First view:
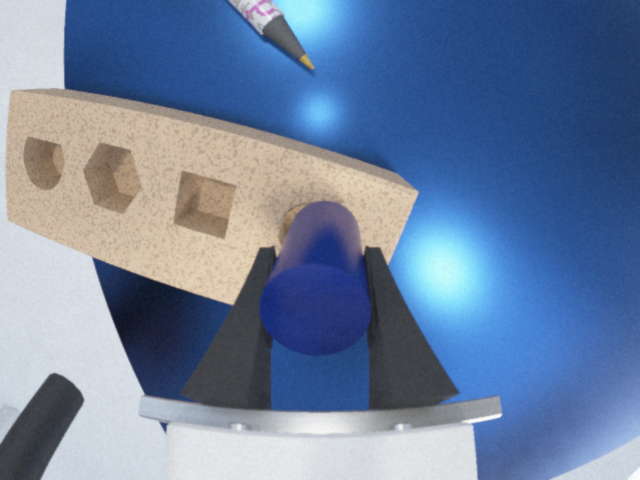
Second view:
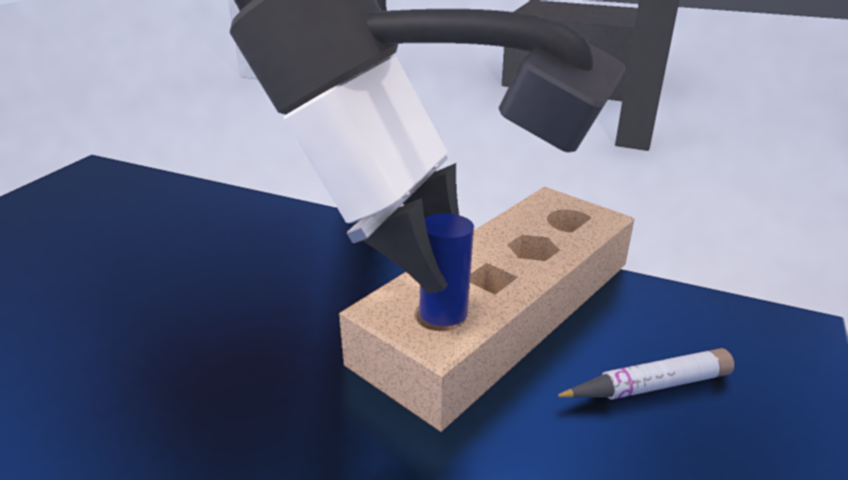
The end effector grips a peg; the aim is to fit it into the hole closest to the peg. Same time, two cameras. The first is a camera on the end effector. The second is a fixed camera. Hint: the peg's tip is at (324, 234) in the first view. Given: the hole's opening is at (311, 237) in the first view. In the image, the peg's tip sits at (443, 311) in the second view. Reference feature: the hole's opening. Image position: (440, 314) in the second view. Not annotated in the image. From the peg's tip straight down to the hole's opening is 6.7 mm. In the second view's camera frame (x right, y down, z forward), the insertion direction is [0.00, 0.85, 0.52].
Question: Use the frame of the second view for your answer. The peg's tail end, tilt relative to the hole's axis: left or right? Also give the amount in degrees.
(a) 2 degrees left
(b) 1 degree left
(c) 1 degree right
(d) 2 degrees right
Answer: d

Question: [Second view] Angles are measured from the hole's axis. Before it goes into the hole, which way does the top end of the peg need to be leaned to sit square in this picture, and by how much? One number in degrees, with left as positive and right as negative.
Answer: 2°

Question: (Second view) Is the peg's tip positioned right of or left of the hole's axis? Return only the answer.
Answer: right

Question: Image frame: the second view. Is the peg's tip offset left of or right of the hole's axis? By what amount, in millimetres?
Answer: 1.5 mm right

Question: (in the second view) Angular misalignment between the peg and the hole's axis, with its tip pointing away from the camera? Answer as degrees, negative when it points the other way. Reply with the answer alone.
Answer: -3

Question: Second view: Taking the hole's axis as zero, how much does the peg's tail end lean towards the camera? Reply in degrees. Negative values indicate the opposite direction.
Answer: -3

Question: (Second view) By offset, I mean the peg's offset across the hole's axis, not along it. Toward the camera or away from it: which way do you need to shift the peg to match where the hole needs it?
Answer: Away
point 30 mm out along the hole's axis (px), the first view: (309, 272)
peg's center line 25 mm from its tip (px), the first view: (321, 263)
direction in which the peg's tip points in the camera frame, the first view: [0.06, -0.37, 0.93]
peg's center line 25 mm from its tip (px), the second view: (445, 272)
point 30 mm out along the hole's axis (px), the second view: (441, 269)
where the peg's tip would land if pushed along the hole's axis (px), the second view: (443, 321)
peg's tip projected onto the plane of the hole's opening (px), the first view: (324, 228)

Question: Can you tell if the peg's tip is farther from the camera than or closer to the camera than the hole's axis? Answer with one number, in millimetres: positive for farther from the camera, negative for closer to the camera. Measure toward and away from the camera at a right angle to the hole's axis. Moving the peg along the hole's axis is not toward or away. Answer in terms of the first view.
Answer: -3.9
